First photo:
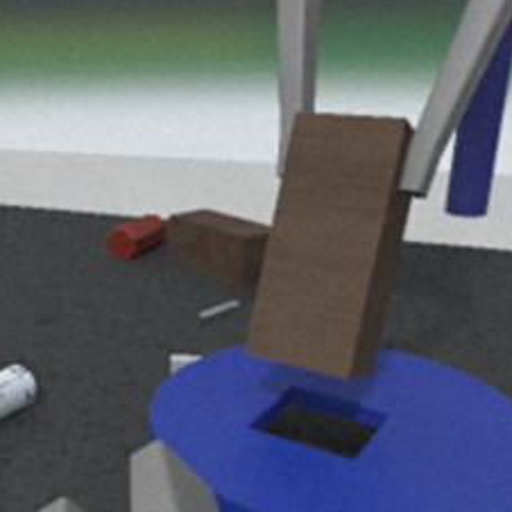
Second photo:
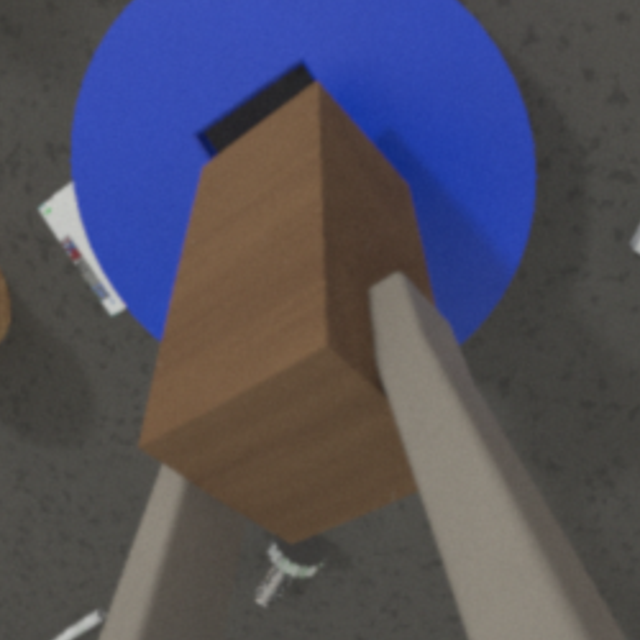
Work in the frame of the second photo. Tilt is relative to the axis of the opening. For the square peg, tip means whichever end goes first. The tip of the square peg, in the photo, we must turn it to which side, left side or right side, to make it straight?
right

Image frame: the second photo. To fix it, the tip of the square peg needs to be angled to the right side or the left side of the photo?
It needs to be angled to the right side.

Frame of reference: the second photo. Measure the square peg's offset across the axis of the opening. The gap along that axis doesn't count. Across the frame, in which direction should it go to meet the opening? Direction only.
left

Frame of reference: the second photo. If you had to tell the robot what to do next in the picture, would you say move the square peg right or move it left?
I'd say move it left.

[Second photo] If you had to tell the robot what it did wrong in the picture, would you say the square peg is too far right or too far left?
I'd say it's too far right.

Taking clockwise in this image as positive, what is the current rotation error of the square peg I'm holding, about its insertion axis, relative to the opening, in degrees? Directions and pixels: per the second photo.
-3°

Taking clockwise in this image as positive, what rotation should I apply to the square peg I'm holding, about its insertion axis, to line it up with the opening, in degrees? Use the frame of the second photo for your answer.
+3°

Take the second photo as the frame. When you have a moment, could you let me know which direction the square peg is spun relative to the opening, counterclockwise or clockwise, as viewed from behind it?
Counterclockwise

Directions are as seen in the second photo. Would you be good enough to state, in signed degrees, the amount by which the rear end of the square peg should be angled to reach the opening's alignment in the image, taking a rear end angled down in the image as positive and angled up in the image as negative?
-17°

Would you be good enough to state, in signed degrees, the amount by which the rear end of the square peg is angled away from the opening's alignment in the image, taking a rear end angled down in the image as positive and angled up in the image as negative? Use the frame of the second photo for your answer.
+17°
